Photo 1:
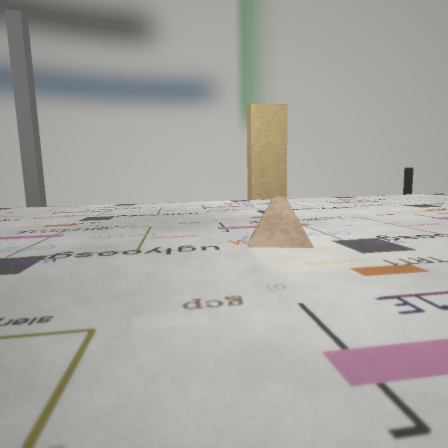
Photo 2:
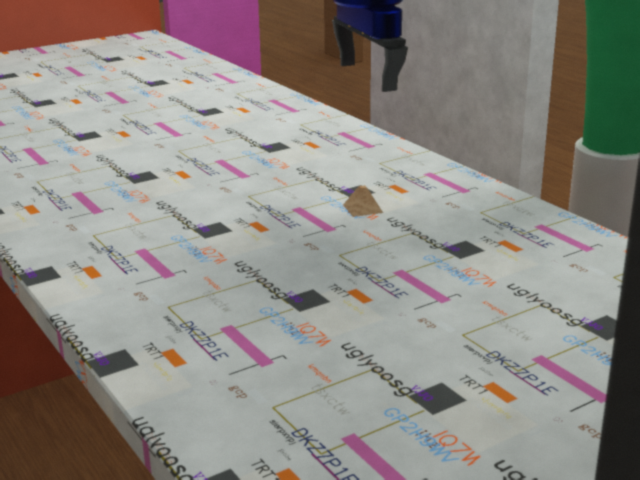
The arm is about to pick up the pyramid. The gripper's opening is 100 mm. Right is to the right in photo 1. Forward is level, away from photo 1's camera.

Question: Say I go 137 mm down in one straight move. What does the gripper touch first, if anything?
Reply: Nothing
